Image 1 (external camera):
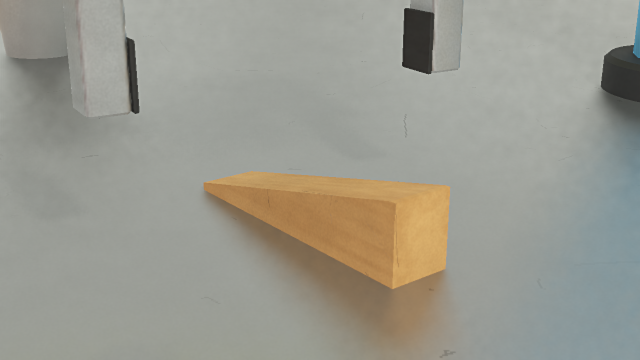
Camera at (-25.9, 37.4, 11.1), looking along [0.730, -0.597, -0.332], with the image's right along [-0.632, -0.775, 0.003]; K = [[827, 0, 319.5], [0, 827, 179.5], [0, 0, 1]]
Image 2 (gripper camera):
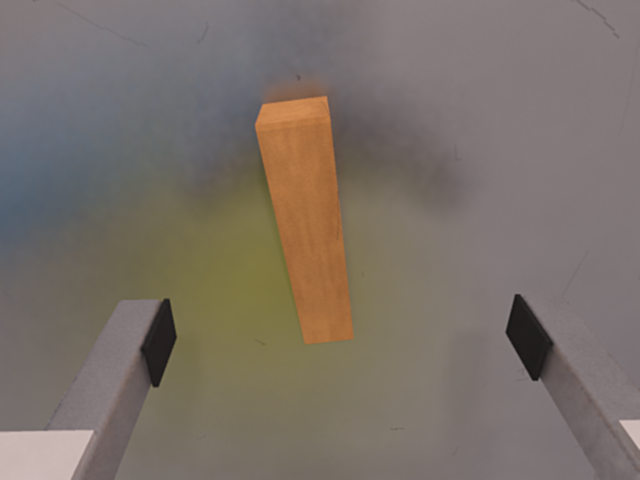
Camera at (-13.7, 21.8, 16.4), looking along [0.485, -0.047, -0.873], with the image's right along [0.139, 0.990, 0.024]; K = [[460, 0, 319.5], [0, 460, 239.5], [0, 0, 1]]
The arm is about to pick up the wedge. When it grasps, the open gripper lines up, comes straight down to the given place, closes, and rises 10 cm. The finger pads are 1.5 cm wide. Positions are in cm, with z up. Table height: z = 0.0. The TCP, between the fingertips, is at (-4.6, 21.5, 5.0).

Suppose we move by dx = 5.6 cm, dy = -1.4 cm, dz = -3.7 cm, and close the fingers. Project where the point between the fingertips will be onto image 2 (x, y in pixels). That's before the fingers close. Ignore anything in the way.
(319, 366)

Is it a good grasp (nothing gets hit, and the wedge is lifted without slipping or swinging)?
No.

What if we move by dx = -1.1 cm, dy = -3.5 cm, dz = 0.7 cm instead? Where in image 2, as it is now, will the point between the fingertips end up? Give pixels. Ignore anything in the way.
(222, 316)

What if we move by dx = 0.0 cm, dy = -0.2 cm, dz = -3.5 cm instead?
(332, 257)

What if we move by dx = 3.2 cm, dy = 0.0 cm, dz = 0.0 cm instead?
(353, 388)

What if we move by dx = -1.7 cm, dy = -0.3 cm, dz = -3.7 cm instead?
(323, 216)
